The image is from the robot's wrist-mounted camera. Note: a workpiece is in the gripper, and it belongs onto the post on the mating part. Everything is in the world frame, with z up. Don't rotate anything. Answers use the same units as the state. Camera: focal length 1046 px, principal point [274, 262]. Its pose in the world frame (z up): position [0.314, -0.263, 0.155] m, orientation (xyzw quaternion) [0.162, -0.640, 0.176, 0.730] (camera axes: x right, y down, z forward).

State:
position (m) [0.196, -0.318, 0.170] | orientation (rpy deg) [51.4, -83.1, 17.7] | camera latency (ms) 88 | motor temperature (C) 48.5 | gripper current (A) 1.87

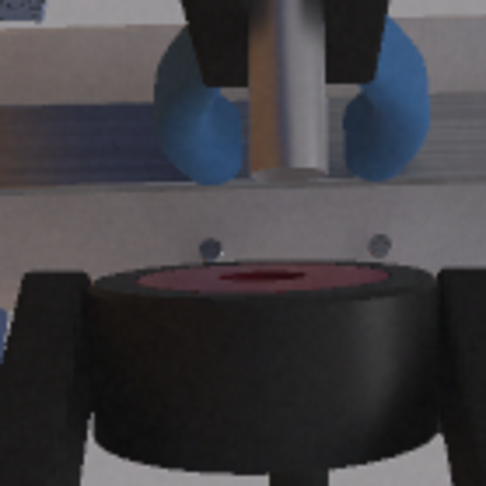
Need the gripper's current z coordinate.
0.170
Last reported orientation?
[51.4, -83.1, 17.7]
